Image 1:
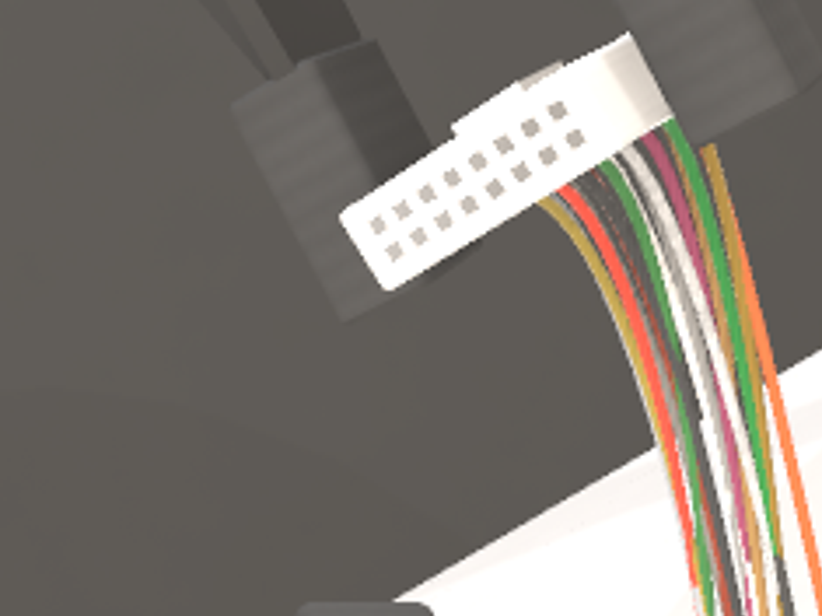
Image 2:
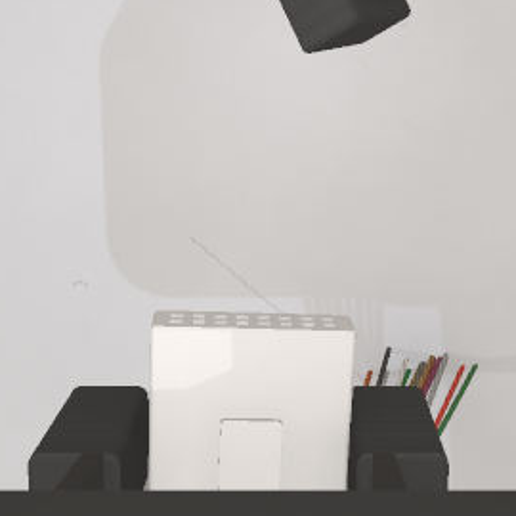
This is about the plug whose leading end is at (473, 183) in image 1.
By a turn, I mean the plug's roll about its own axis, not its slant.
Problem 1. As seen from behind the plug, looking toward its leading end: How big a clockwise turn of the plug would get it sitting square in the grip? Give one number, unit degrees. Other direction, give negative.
-4
